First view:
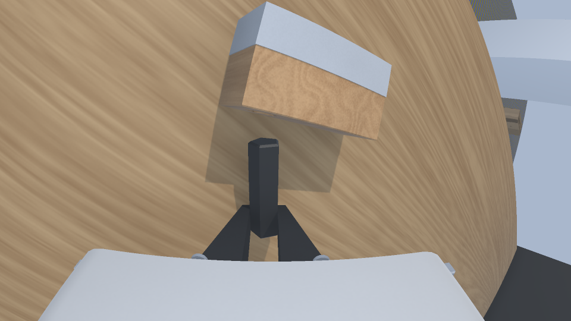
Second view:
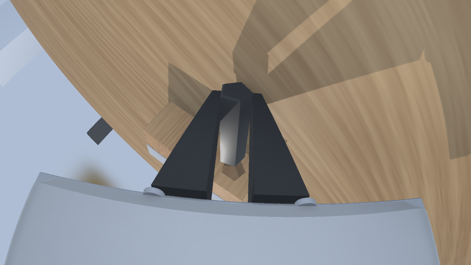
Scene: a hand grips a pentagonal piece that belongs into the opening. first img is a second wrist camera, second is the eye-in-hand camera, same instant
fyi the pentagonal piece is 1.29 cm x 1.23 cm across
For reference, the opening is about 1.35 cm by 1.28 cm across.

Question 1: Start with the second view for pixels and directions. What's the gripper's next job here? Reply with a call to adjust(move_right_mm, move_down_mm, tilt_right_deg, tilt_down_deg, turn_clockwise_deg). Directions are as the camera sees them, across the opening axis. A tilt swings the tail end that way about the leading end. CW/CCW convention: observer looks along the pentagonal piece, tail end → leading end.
adjust(3.6, 2.6, 10, 15, 8)
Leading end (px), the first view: (264, 141)
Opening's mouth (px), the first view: (261, 112)
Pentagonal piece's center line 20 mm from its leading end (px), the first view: (264, 186)
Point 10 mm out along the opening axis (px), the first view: (255, 137)
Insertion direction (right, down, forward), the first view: [0.21, -0.97, -0.09]
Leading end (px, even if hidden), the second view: (231, 157)
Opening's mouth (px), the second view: (233, 168)
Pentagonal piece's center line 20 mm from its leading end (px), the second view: (233, 131)
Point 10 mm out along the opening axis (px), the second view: (237, 162)
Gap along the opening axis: 10.7 mm
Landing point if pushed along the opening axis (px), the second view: (227, 163)
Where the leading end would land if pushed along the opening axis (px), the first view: (270, 115)
